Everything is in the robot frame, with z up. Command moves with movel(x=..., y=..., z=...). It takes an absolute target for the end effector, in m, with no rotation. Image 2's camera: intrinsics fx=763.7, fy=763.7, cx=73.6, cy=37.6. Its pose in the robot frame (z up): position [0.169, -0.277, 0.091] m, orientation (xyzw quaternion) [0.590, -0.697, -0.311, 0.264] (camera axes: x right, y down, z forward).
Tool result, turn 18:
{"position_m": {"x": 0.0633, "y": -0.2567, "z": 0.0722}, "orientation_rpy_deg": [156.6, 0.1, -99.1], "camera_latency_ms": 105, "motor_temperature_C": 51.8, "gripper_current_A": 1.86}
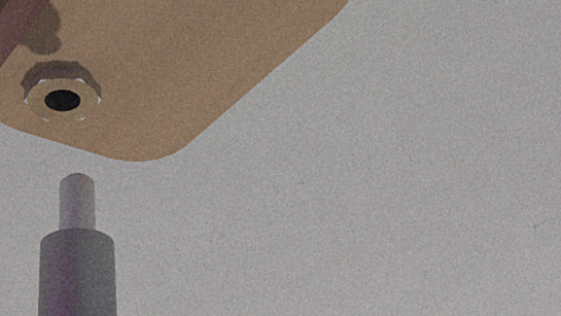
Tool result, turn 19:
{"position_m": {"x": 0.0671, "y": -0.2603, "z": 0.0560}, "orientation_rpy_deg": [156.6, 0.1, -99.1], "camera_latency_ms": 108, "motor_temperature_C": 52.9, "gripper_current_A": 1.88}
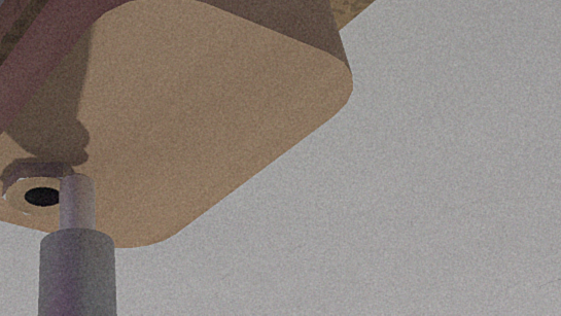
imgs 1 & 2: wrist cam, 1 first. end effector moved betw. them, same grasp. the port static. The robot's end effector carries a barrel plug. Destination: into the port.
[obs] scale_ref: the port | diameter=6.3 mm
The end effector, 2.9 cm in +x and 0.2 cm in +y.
movel(x=0.0961, y=-0.2583, z=0.0560)
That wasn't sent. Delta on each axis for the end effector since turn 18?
{"x": 0.0038, "y": -0.0036, "z": -0.0162}
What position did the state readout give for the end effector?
{"x": 0.0671, "y": -0.2603, "z": 0.0560}
